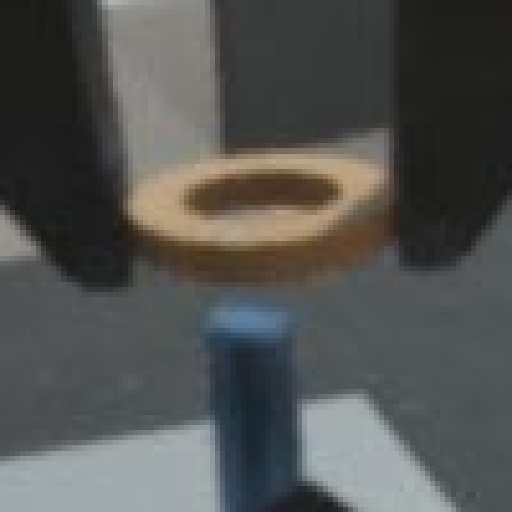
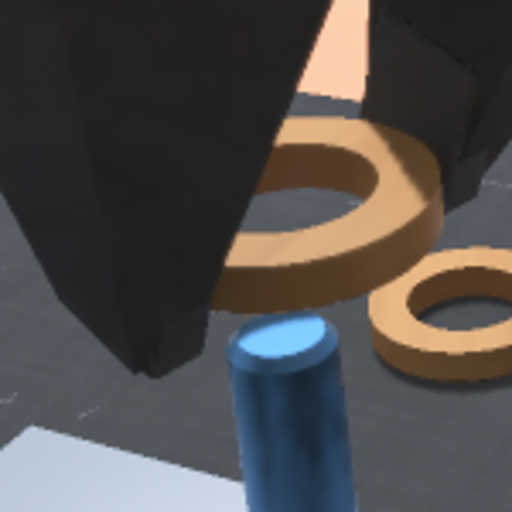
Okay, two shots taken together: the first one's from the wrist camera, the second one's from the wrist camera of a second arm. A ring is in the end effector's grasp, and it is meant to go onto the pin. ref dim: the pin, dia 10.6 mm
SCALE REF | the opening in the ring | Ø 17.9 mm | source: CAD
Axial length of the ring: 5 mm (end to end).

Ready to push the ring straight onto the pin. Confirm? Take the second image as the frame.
Yes. It's lined up and straight, so slide it straight on.
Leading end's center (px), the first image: (263, 235)
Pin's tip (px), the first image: (249, 314)
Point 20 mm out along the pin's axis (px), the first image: (236, 146)
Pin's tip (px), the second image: (281, 332)
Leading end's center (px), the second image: (287, 233)
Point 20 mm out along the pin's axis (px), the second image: (257, 139)
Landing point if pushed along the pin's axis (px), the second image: (298, 321)
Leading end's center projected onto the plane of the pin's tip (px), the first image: (268, 313)
